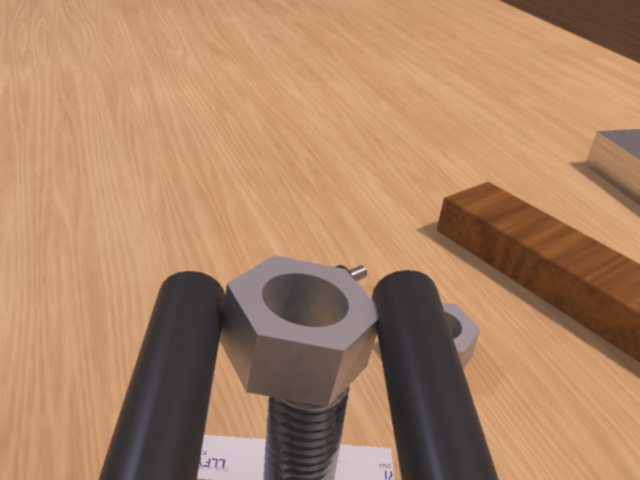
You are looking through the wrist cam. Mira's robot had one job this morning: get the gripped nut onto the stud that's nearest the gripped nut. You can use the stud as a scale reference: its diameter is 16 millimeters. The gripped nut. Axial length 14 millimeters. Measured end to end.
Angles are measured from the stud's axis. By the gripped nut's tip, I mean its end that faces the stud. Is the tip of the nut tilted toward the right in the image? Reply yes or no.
no
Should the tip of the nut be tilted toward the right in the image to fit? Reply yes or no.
yes
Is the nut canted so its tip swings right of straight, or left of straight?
Left
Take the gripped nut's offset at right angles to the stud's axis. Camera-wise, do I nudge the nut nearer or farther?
nearer
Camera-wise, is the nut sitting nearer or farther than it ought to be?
farther
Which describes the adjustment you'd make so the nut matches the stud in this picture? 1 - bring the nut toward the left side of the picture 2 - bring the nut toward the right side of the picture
2
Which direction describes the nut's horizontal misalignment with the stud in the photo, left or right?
Left
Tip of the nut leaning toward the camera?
Yes
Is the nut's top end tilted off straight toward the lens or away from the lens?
Away from the lens, 3.9 degrees.
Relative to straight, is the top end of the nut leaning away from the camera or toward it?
It leans 3.9 degrees away from the camera.
